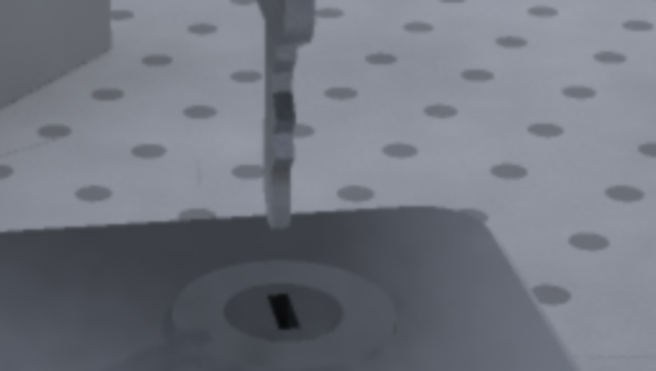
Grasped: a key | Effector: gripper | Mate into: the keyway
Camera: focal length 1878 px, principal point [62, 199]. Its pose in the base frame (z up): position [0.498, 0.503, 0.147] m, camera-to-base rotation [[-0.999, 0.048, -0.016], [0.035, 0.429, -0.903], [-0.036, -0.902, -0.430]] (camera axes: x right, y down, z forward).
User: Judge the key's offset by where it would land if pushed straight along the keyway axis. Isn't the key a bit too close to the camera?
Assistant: No
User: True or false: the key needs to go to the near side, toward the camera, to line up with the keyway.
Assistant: True
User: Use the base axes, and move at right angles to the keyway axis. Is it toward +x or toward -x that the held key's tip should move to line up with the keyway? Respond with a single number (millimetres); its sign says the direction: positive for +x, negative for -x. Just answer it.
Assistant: -0.2
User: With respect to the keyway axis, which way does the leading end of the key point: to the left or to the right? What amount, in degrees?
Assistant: 0 deg
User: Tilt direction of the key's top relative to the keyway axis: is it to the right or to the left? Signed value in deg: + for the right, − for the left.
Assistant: 0
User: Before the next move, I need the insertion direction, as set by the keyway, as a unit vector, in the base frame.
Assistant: [0.00, 0.00, -1.00]
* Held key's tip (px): [278, 223]
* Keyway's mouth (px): [283, 311]
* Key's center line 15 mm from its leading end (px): [280, 107]
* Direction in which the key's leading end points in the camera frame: [0.04, 0.90, 0.43]
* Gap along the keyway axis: 10.2 mm
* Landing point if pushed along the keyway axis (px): [277, 297]
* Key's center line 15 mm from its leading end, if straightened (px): [280, 107]
